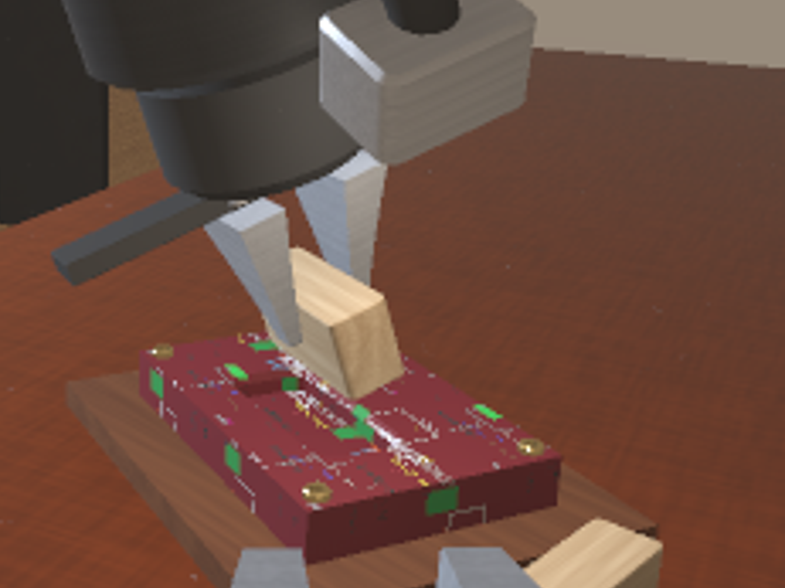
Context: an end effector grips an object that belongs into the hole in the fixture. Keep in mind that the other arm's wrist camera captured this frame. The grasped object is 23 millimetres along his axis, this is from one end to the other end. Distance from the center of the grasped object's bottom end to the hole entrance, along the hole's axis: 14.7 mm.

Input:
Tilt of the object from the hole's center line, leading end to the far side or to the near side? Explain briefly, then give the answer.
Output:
If it were straight, the object would be seen about 68° from end-on
It's seen about 59° from end-on
Its top leans 68 - 59 = 9° to the near side, so its leading end points to the far side
=> Far side

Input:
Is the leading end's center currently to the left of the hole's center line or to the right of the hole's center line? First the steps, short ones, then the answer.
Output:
Leading end at (334, 355), hole at (312, 409)
Gap along the axis ≈ 14.7 mm
Pushed straight in, it lands at (331, 405)
Its miss has a component of 18.8 px right
Scale that way ≈ 3.7 px/mm
Offset = 18.8 / 3.7 = 5.1 mm
=> Right

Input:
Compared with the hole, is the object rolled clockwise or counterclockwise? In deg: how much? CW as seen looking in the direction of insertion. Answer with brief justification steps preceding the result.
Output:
Across its leading end, its midline runs from (307, 369) to (360, 341)
Matched to the hole, that would run from (307, 369) to (360, 341)
So it's rolled about 0°
=> 0°

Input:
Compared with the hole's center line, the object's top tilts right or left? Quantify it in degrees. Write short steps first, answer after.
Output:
Leading end at (334, 355)
20 mm back along its center line: (315, 292)
If it were straight, that would be at (337, 285)
The difference has a component of 21.6 px left
At about 3.82 px/mm, that's 21.6 / 3.82 = 5.7 mm
Its top leans asin(5.7 / 20) = 17° that way, so its leading end points right
=> Left, 17°

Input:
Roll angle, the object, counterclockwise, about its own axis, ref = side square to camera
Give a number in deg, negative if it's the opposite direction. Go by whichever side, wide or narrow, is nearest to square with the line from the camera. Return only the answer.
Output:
+22
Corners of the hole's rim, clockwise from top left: (234, 379), (302, 368), (399, 441), (324, 456)
